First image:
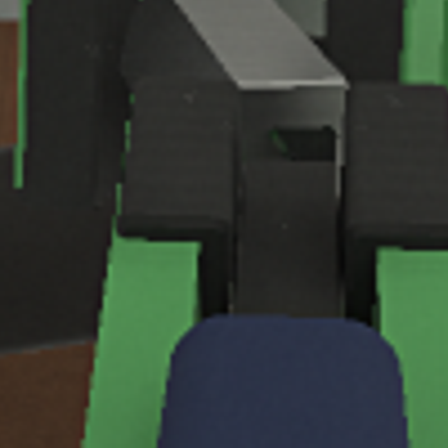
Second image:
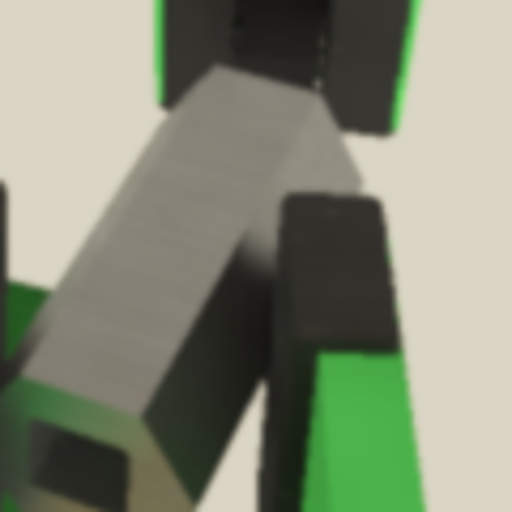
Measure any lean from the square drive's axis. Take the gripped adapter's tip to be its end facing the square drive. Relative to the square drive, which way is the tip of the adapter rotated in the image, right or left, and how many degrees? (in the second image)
Right, 13.9 degrees
